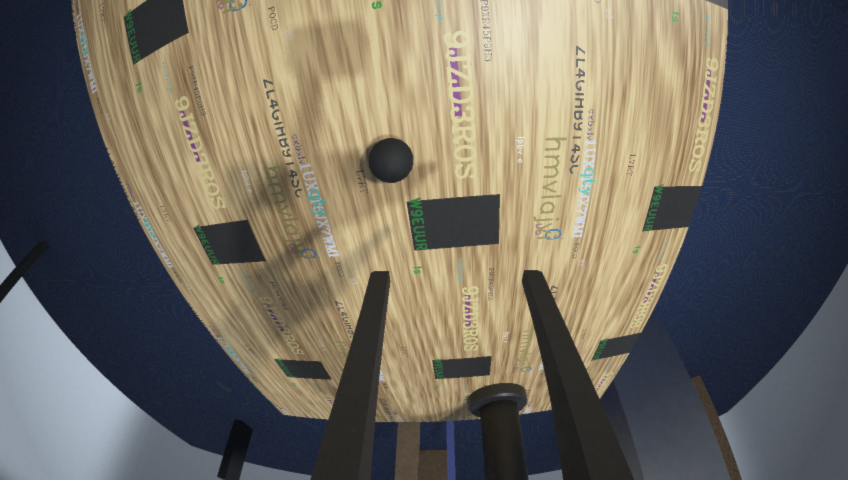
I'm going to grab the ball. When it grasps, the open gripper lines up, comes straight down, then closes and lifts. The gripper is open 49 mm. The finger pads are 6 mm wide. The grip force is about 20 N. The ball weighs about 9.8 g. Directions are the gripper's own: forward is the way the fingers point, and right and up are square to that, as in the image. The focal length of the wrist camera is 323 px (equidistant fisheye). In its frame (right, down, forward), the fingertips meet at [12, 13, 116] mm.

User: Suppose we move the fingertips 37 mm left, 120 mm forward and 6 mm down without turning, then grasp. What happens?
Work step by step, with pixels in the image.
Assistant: Open fingertips: [355, 165] and [426, 164]
Their height above the table: 19 mm
Way in: clear.
The fingers overlap it by 13 mm from their tips.
Width at the pads: 30 mm
Once gripped, the pads press on it about 10° from head-on.
Weight: about 9.8 g
Center of mass: [390, 160], 2 mm horizontally from the middle of where it's gripped
The pads can hold that.
Answer: It's held firmly, and lifts cleanly.

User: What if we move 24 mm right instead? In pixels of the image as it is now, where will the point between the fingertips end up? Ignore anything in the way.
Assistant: [521, 275]

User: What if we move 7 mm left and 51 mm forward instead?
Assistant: [436, 205]

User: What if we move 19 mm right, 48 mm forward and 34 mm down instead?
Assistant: [483, 263]

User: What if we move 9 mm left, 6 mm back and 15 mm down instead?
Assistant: [431, 316]
